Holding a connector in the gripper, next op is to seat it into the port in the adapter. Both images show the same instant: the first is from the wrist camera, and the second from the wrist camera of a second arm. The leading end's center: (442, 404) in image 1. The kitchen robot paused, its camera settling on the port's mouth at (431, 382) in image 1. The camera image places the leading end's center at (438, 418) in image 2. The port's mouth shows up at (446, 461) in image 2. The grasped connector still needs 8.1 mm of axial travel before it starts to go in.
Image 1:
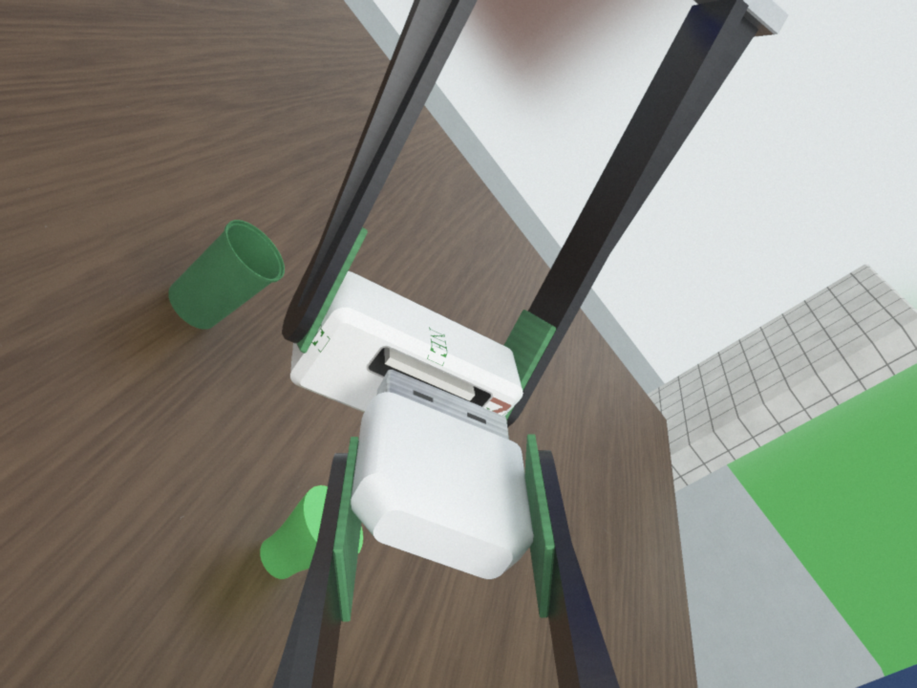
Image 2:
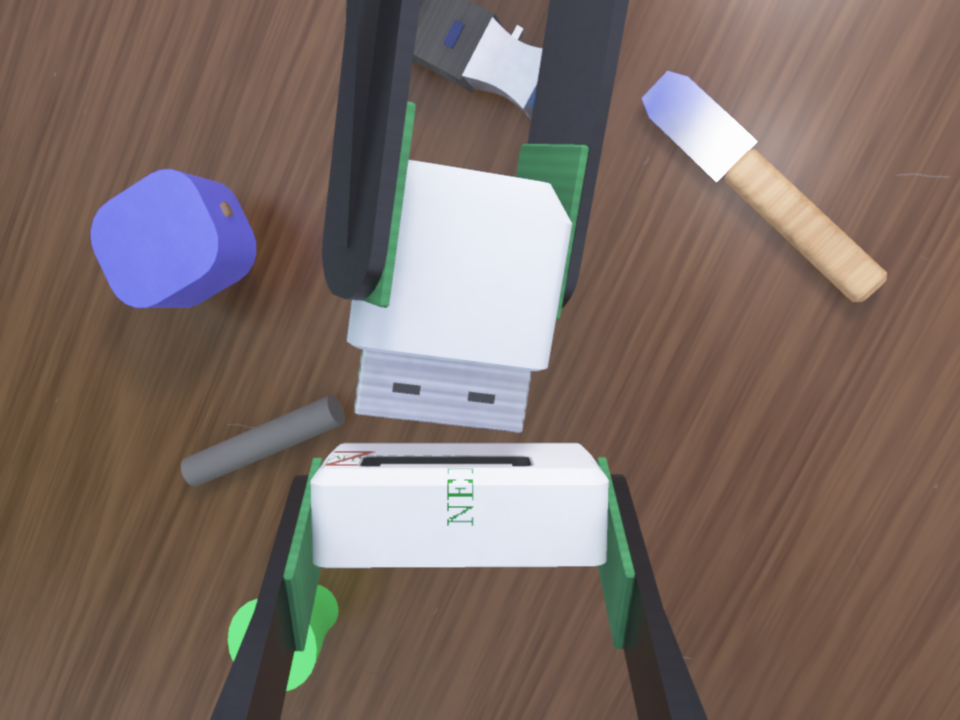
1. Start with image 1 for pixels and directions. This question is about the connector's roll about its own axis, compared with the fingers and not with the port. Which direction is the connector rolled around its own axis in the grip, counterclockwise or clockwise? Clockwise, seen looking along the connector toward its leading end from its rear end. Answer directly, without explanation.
clockwise

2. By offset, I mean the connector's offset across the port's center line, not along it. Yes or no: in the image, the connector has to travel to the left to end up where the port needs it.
Yes

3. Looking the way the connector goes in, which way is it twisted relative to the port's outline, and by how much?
Counterclockwise, 6°

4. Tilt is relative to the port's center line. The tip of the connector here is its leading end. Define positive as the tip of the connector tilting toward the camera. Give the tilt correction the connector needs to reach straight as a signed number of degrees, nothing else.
8

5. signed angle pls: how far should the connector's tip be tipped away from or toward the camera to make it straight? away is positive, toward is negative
-8°

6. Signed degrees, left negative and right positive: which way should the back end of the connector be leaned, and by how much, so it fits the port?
+4°

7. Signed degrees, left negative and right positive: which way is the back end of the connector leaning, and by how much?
-4°
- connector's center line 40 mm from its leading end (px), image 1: (443, 532)
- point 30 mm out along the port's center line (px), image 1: (443, 478)
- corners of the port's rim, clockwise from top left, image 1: (383, 345), (493, 394), (474, 415), (366, 368)
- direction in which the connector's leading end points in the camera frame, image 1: [-0.03, -0.52, 0.85]
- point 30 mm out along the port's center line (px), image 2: (446, 295)
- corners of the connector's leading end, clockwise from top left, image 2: (354, 404), (515, 423), (522, 433), (353, 414)
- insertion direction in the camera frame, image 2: [0.00, 0.99, 0.12]
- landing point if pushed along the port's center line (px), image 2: (438, 463)
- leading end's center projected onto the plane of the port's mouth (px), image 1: (439, 381)

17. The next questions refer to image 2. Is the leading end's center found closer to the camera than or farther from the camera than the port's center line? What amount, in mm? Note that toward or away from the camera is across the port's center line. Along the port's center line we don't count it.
closer, 1 mm

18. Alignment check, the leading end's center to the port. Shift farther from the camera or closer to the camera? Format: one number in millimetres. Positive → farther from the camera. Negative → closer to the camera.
+1
